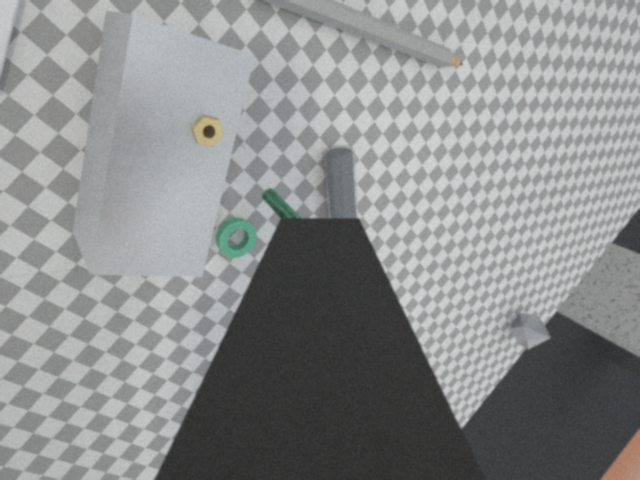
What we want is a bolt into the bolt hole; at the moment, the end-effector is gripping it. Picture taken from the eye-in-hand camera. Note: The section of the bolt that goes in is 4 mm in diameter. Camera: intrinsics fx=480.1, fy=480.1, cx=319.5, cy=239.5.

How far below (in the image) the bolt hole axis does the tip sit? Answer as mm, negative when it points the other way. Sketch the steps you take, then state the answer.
Tip at (267, 193), bolt hole at (209, 131)
Gap along the axis ≈ 40.2 mm
Pushed straight in, it lands at (212, 155)
Its miss has a component of 23.7 px down in the image
Scale that way ≈ 3.05 px/mm
Offset = 23.7 / 3.05 = 7.8 mm
So: 7.8
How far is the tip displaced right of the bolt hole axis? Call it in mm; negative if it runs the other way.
0.2
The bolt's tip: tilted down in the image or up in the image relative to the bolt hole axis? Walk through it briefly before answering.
Tip at (267, 193)
10 mm back along its center line: (287, 214)
If it were straight, that would be at (286, 206)
The difference has a component of 8.7 px down in the image
At about 3.67 px/mm, that's 8.7 / 3.67 = 2.4 mm
Its back end leans asin(2.4 / 10) = 14° that way, so its tip points up in the image
So: Up
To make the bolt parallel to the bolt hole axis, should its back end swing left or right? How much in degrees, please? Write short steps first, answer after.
Tip at (267, 193)
10 mm back along its center line: (287, 214)
If it were straight, that would be at (286, 206)
The difference has a component of 1.7 px right
At about 3.61 px/mm, that's 1.7 / 3.61 = 0.5 mm
Its back end leans asin(0.5 / 10) = 3° that way, so its tip points left
So: Left, 3°
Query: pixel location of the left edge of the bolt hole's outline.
(202, 132)
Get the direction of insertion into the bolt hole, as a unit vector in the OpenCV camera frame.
[-0.53, -0.39, 0.75]
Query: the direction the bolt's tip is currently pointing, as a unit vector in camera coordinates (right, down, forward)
[-0.56, -0.57, 0.60]
